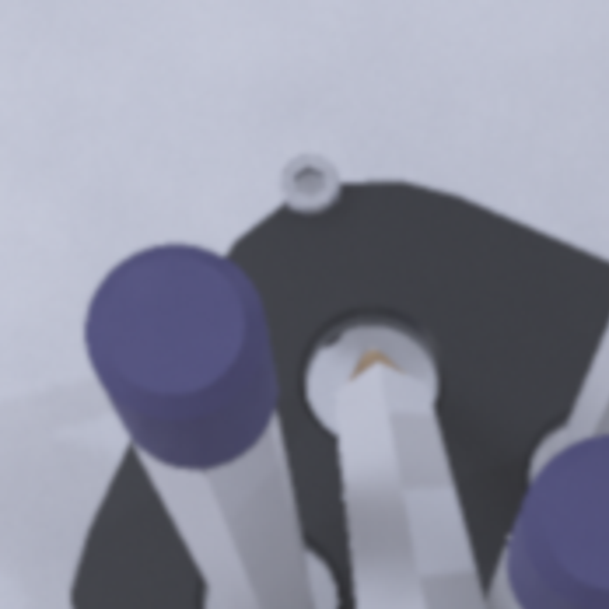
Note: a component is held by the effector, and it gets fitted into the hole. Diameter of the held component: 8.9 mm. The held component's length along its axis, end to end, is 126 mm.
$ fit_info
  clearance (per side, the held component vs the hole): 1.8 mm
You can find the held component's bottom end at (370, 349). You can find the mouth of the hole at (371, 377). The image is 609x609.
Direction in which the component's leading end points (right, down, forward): [-0.06, -0.45, 0.89]
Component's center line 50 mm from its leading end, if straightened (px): (369, 125)
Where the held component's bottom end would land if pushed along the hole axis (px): (370, 357)
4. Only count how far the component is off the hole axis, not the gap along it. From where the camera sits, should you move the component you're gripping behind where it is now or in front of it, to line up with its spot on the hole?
In front
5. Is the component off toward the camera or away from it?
away
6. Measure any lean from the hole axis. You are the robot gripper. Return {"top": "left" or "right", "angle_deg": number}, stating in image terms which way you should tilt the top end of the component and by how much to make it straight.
{"top": "left", "angle_deg": 2.8}
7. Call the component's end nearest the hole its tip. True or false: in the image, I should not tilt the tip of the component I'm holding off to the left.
True
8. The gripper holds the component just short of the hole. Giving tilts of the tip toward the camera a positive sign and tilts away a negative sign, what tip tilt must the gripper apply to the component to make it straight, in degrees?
+32.6°
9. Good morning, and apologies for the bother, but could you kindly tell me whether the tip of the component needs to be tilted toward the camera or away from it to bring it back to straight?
Toward
